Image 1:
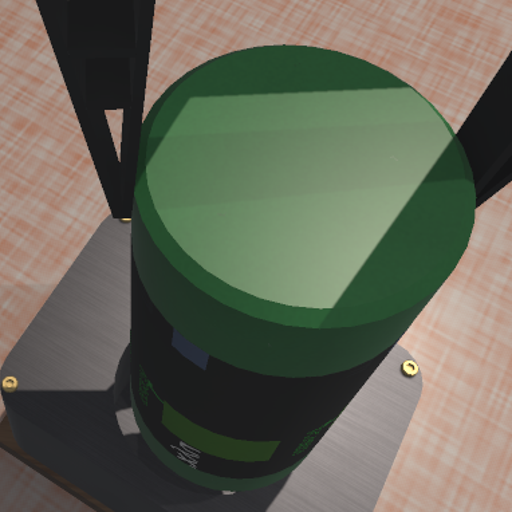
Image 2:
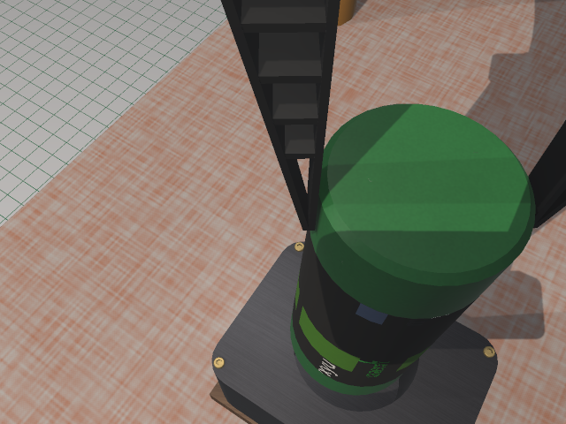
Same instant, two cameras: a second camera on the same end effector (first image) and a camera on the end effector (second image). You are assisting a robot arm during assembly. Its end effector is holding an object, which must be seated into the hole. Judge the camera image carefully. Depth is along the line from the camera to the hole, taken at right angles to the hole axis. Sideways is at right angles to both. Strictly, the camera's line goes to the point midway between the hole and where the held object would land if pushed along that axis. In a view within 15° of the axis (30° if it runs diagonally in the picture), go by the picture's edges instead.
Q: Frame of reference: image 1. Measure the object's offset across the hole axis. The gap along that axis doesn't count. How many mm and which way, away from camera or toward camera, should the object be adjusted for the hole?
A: 0.8 mm away from the camera.
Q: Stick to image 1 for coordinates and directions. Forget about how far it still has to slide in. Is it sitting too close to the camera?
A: Yes
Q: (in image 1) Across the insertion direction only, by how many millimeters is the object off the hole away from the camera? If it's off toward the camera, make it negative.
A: -0.8 mm
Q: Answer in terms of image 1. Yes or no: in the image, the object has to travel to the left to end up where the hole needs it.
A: Yes
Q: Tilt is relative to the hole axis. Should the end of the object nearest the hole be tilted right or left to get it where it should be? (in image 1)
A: left
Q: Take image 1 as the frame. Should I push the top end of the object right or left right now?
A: Right
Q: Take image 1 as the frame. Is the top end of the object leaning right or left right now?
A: Left
